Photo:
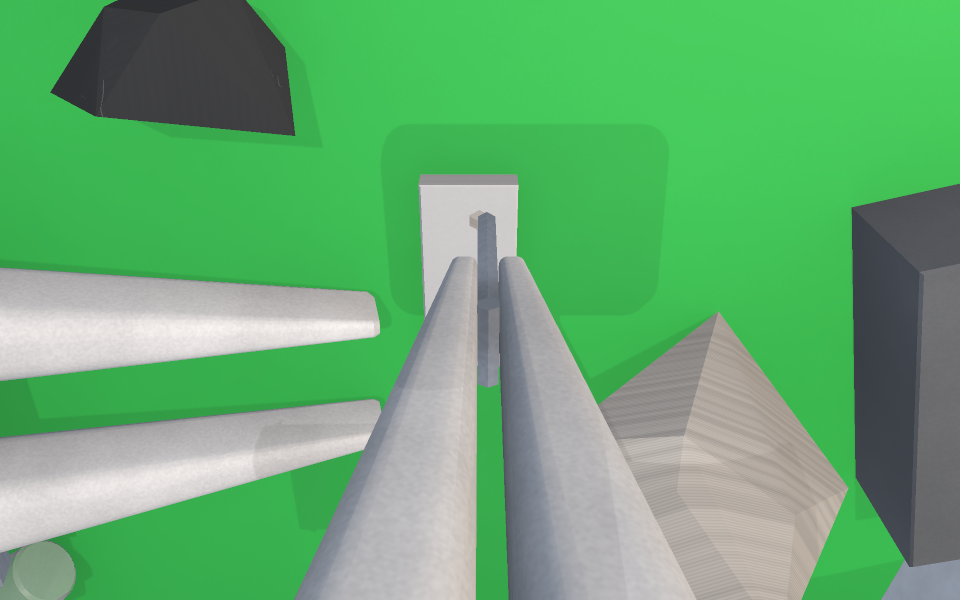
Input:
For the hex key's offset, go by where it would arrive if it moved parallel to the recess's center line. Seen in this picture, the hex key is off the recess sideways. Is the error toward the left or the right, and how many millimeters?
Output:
Toward the right, 1.6 mm
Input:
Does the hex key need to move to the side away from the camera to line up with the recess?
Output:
Yes
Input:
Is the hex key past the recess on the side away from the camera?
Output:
No
